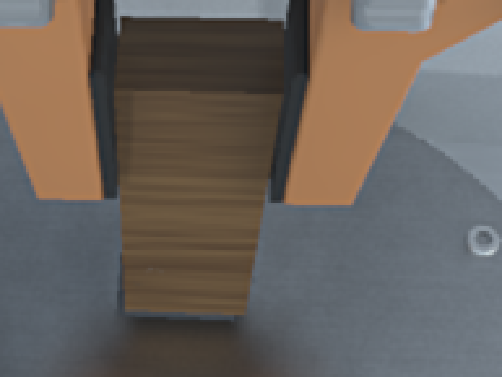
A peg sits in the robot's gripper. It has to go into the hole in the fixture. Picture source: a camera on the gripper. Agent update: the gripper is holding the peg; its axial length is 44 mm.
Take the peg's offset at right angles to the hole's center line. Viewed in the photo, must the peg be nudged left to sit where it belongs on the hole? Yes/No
Yes
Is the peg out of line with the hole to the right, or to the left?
right
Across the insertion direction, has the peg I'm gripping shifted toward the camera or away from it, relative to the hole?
It has shifted toward the camera.
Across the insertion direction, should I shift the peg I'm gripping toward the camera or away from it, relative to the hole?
I should shift it away from the camera.
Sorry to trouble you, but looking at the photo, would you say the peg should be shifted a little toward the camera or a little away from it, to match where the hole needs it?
away
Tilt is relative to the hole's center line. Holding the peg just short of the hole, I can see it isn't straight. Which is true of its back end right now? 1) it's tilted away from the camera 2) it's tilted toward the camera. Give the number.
1
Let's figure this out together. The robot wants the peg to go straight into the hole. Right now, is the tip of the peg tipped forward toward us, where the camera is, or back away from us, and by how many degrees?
Forward toward us, 7 degrees.
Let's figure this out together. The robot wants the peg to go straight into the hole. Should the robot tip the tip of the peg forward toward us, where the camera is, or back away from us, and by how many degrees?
Back away from us, 7 degrees.
